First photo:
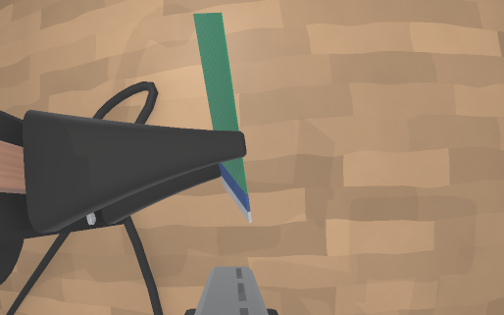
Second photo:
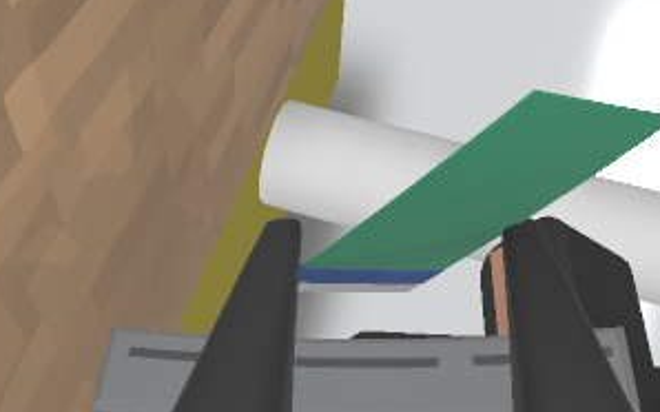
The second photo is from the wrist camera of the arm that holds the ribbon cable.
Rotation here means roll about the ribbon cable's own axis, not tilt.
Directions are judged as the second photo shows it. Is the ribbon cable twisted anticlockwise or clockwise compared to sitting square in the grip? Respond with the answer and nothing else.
Anticlockwise

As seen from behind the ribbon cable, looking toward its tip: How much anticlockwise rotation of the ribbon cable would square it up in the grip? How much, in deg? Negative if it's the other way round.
-14

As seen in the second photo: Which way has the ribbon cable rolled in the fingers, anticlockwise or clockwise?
Anticlockwise

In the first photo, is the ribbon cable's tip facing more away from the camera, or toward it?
Away

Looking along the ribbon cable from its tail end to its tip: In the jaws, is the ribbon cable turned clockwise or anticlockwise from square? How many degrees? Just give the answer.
Anticlockwise, 14 degrees
